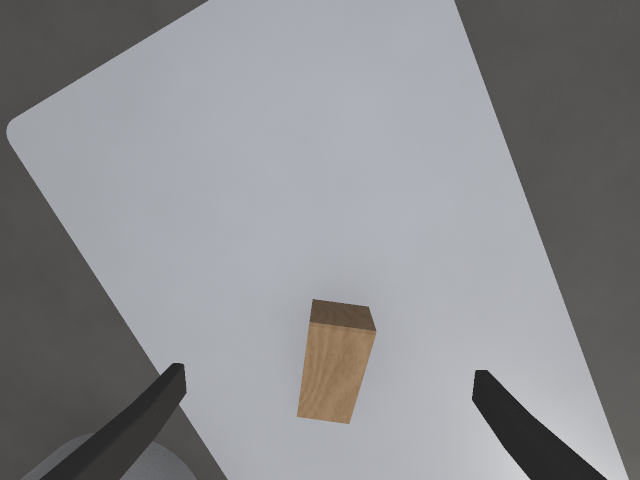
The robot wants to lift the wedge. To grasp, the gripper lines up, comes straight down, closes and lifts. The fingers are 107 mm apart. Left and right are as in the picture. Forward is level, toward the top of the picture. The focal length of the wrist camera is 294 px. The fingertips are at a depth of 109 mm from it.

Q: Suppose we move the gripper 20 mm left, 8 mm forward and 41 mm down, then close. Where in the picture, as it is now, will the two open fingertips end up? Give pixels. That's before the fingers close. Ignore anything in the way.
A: (184, 311) and (395, 314)

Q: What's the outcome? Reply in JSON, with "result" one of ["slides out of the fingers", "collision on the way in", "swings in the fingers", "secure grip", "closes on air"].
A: {"result": "secure grip"}
